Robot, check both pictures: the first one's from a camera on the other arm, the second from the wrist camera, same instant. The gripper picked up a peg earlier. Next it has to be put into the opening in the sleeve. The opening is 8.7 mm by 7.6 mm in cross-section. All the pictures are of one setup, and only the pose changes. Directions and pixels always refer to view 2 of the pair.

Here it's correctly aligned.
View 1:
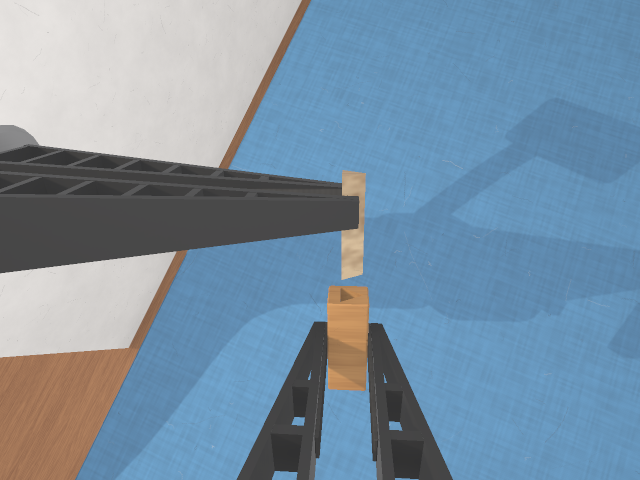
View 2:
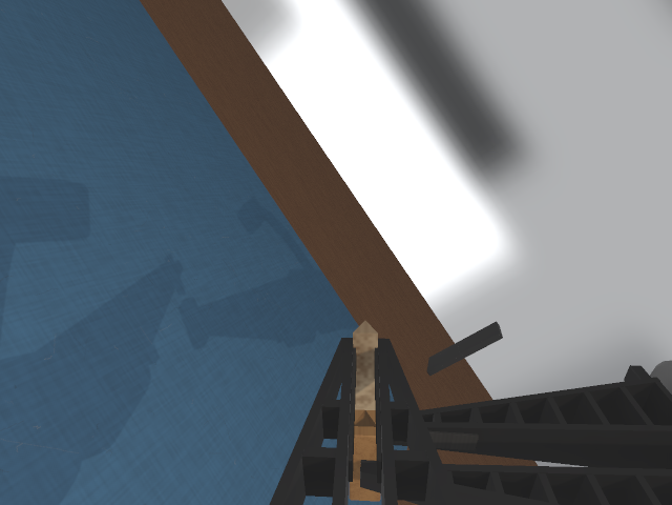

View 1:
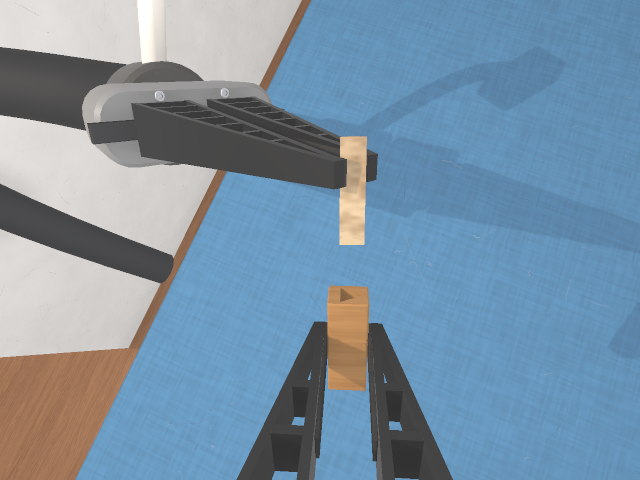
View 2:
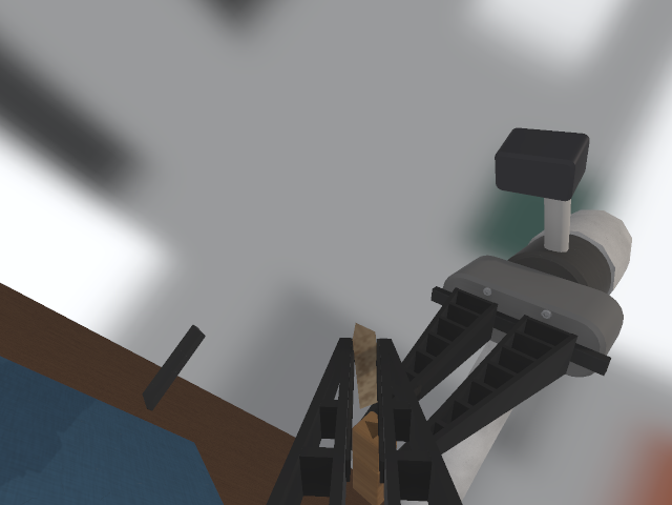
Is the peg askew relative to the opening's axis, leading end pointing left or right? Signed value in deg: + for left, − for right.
-4
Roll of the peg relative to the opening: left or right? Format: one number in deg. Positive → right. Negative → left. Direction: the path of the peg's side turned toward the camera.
-26
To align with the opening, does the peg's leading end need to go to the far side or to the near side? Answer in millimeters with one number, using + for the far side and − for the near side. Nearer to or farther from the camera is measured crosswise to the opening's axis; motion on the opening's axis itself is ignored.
3
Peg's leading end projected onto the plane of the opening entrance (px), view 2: (366, 433)

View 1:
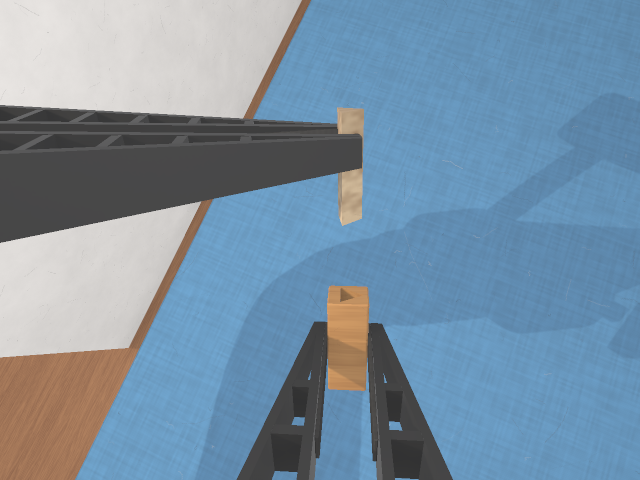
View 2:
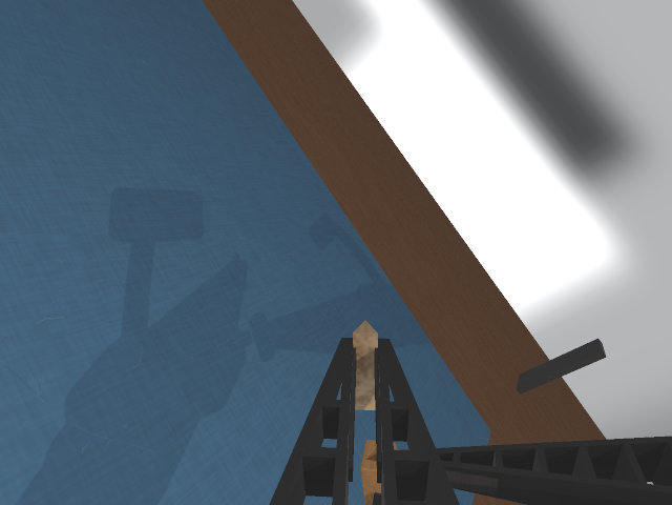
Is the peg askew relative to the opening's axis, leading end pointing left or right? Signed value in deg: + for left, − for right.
5
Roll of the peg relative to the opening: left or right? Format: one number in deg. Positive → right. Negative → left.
10
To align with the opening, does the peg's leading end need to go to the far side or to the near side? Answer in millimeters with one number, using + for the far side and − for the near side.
0
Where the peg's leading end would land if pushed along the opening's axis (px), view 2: (370, 455)

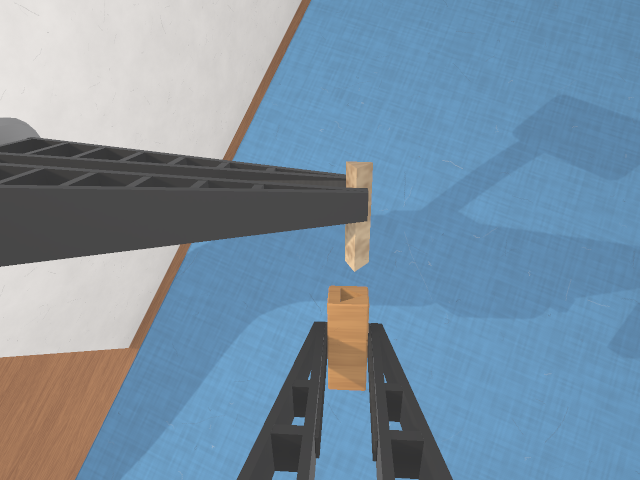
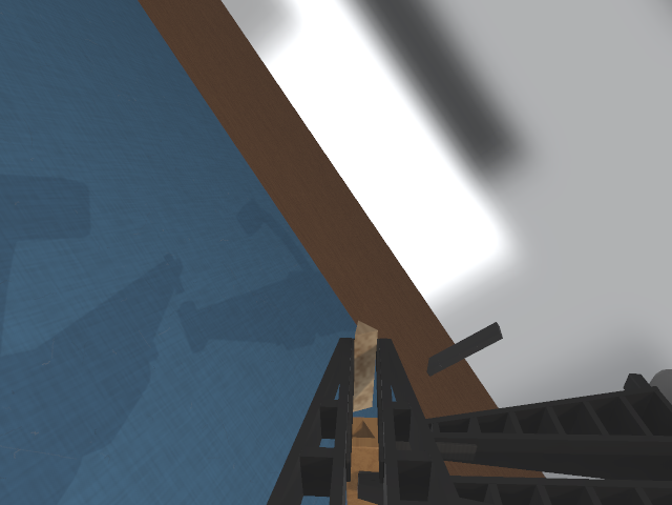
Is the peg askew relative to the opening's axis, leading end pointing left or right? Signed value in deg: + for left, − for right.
3
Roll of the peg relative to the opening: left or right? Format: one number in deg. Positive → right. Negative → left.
23
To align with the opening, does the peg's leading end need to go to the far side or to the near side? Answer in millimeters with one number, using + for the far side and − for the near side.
-2
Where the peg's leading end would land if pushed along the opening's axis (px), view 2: (359, 426)

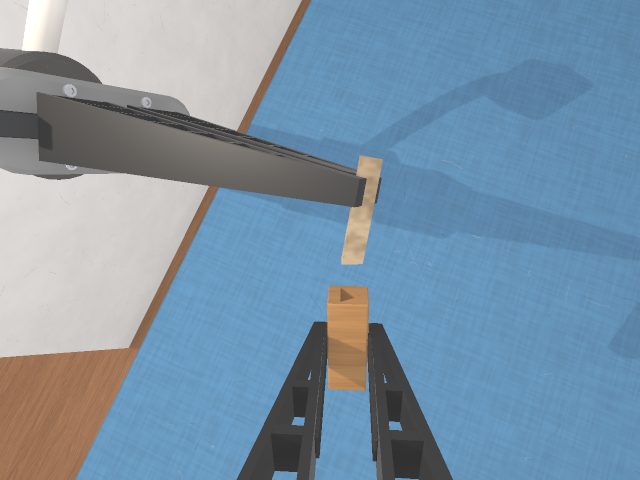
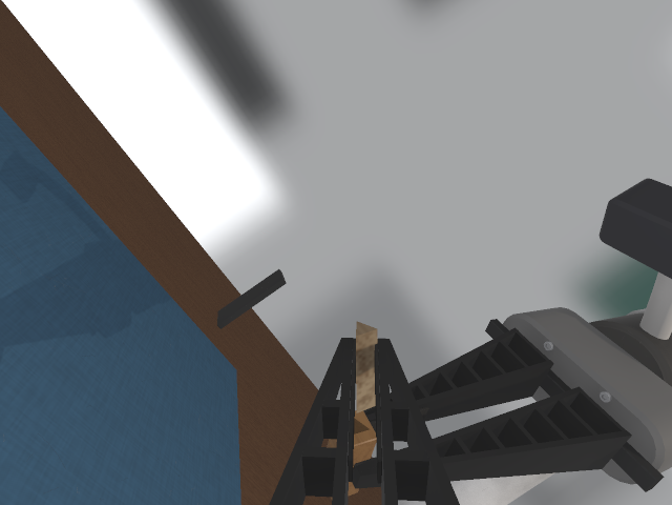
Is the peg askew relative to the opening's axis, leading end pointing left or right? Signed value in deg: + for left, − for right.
-13
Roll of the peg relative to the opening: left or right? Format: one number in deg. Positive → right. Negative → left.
1
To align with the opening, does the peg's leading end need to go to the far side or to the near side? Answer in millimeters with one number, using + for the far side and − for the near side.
0
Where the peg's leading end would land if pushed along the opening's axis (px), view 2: (356, 426)

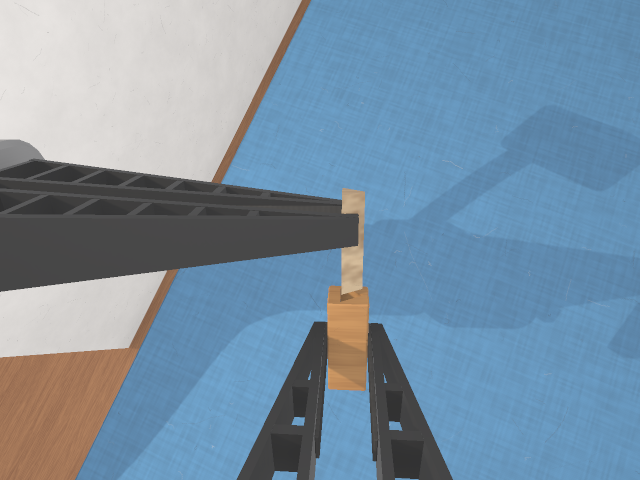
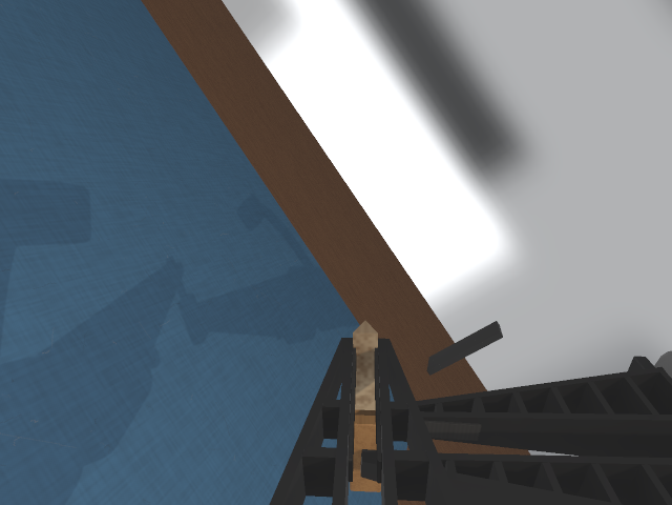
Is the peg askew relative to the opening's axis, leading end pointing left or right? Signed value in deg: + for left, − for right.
0
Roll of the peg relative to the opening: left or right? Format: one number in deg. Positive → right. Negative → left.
0
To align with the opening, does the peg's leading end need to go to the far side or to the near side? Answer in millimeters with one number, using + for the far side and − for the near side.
0
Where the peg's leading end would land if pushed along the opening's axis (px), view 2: (365, 409)
